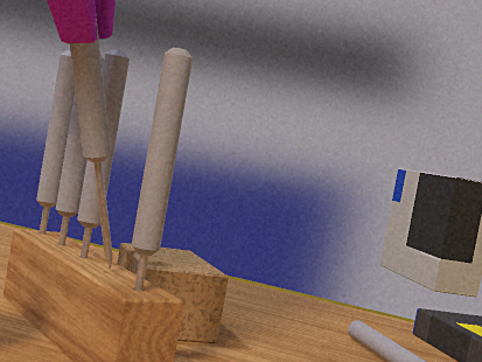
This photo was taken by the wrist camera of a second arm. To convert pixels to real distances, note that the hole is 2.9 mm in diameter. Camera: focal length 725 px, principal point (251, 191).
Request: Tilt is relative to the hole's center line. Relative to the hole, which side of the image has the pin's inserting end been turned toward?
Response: Right
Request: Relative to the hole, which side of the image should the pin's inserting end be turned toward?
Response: Left
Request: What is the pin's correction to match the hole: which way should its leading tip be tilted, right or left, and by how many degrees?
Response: Left, 15 degrees
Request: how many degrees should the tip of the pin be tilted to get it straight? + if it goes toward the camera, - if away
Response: +13°
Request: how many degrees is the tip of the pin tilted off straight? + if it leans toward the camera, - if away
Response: -13°
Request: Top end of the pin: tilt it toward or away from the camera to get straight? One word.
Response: away
